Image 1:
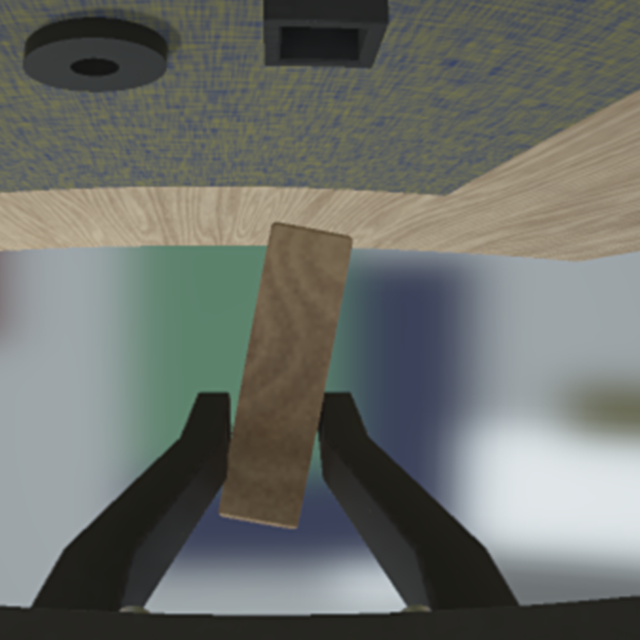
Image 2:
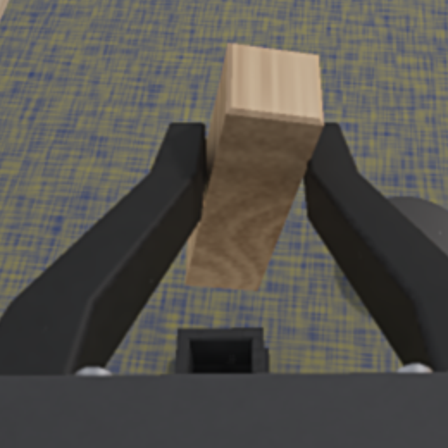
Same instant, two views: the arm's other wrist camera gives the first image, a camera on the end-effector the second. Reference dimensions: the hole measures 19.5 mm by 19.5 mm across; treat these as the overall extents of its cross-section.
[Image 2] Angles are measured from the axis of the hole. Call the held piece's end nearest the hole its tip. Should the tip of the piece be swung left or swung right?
It should be swung right.
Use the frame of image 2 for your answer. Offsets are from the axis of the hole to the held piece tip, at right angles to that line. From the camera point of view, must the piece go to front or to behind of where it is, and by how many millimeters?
To front, 13 mm
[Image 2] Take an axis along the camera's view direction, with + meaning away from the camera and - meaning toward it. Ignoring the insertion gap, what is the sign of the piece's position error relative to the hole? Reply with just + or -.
+
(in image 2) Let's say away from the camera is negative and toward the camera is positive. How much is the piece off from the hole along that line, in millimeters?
-13 mm
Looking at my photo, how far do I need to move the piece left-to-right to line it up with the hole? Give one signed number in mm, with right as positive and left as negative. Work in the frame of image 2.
-3 mm
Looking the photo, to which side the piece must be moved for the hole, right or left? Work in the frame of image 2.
Left
